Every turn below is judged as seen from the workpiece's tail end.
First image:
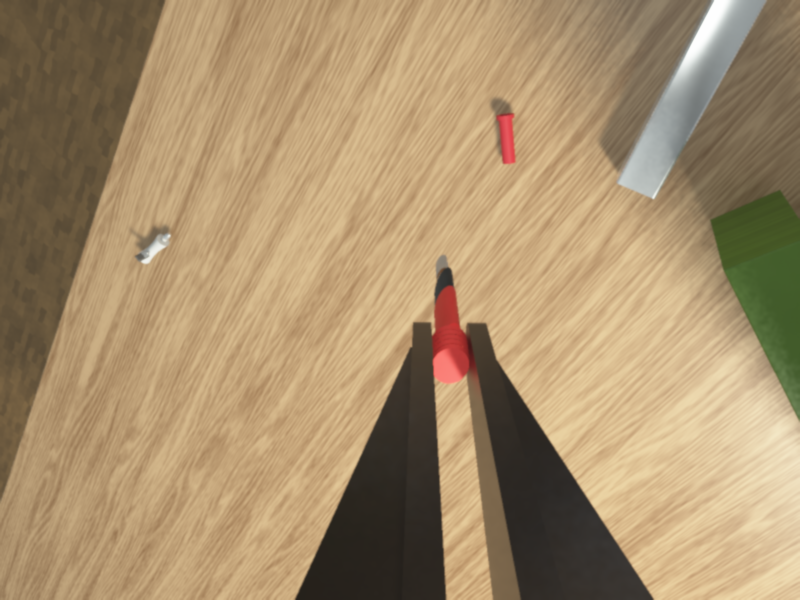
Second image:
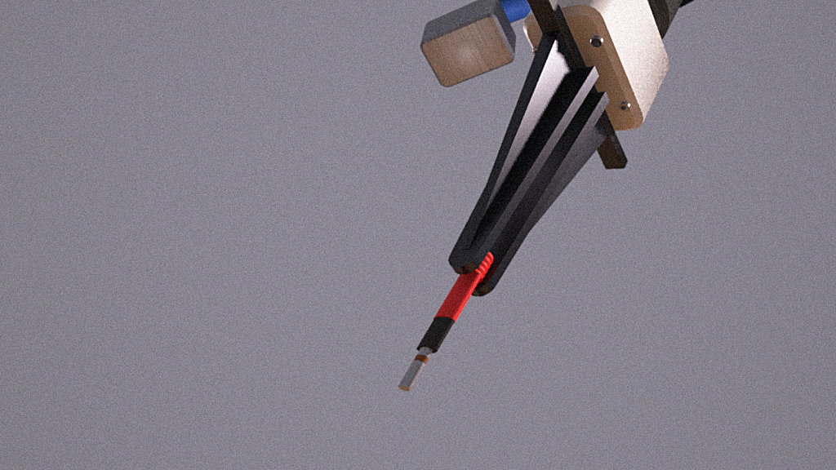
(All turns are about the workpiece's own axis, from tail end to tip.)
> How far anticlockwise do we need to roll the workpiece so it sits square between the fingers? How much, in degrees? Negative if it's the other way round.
15
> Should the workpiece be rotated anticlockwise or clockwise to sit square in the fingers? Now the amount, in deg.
15 degrees anticlockwise
